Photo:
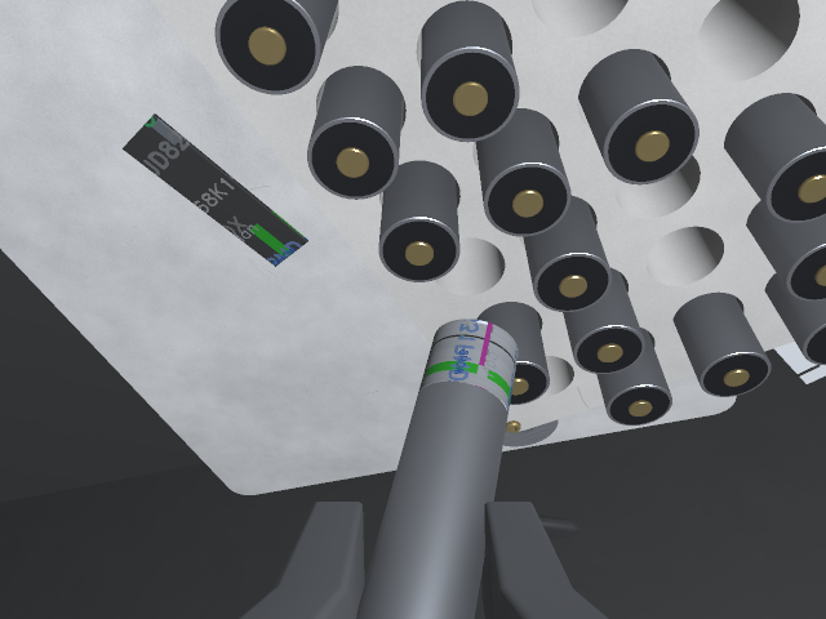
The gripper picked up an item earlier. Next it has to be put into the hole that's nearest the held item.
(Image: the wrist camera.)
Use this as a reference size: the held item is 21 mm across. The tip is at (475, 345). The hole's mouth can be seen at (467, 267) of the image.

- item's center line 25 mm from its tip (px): (456, 433)
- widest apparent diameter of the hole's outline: 74 px
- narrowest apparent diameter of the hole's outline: 57 px
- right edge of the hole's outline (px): (505, 264)
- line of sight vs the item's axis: 53°
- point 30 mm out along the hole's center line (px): (473, 335)
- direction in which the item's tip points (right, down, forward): [0.23, -0.74, 0.63]
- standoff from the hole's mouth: 47 mm
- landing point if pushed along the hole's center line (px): (466, 233)
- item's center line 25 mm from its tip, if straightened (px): (482, 428)
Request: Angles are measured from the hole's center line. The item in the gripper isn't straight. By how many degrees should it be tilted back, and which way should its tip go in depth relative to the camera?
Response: 5°, tip away from the camera
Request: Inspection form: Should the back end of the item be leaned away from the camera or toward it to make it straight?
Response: The back end should be leaned 5° toward the camera.
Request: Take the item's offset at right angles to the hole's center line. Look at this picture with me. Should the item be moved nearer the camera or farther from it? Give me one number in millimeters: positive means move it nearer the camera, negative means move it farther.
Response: -13 mm
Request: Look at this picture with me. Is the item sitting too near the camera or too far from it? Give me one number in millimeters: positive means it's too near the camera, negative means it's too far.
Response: +13 mm
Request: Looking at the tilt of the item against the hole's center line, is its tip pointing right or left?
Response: right
